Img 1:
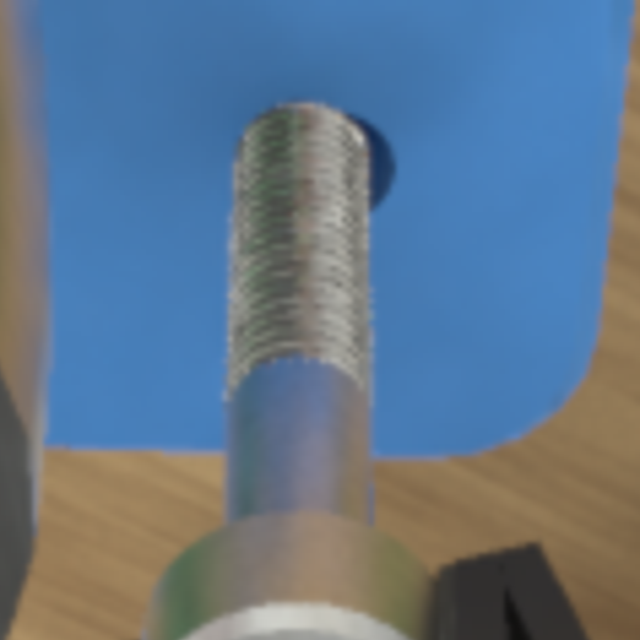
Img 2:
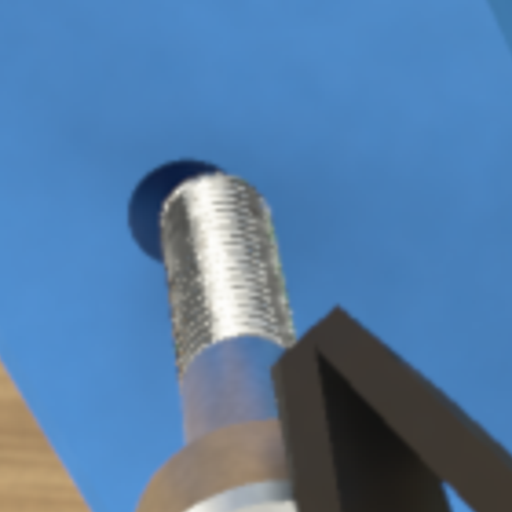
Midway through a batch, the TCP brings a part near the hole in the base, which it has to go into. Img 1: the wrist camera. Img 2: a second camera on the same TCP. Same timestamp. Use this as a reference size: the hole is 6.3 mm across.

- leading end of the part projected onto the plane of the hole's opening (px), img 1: [300, 150]
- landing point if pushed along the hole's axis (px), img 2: [215, 220]
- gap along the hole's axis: 0.3 mm
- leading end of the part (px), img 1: [300, 153]
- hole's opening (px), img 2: [187, 214]
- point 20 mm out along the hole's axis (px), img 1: [340, 469]
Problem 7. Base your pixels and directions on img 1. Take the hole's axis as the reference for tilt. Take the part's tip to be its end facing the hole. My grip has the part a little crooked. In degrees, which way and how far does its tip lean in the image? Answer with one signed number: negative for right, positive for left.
-2°
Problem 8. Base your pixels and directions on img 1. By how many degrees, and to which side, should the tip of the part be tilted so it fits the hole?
2° to the left
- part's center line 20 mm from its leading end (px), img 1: [298, 443]
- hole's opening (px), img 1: [325, 169]
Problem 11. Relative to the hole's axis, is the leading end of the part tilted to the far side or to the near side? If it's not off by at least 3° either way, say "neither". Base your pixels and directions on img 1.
neither
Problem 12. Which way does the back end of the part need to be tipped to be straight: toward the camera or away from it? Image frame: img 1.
The back end needs to be tipped away from the camera.
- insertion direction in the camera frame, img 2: [0.04, -0.52, 0.85]
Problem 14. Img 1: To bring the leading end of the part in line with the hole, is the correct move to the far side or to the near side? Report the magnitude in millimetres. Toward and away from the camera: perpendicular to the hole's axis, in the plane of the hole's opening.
1.1 mm to the far side
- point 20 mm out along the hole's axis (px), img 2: [196, 396]
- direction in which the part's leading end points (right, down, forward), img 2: [0.00, -0.53, 0.85]
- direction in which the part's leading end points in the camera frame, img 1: [0.00, -0.38, 0.93]
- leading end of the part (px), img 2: [215, 222]
